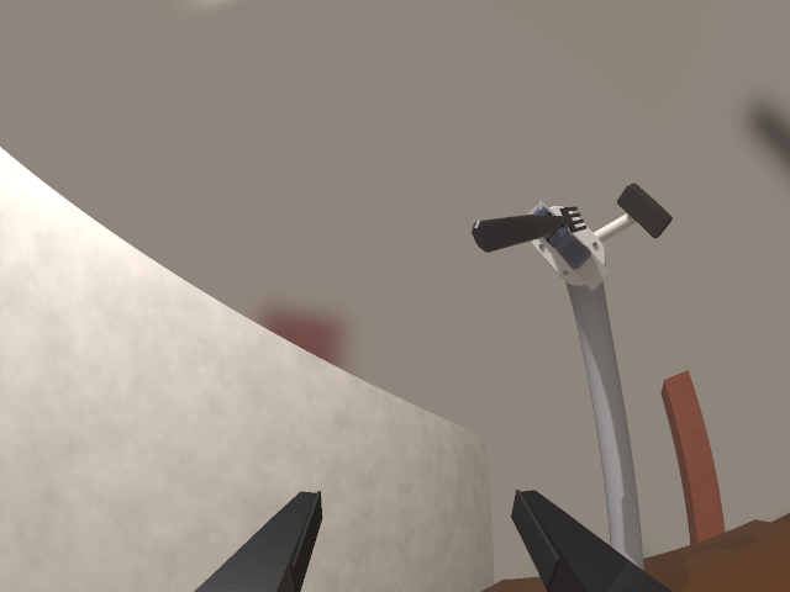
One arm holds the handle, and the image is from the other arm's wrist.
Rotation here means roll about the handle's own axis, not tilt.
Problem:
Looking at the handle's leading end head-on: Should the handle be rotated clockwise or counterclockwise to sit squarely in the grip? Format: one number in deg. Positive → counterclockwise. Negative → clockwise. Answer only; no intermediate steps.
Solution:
19.4
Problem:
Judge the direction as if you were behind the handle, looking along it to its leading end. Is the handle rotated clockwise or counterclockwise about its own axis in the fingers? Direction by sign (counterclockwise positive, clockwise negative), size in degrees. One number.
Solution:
19.4
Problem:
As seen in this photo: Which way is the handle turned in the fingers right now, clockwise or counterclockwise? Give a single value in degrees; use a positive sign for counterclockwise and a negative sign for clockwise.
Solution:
-19.4
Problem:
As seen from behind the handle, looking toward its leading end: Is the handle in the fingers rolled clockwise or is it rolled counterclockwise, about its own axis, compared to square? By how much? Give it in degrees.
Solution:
Counterclockwise, 19.4°
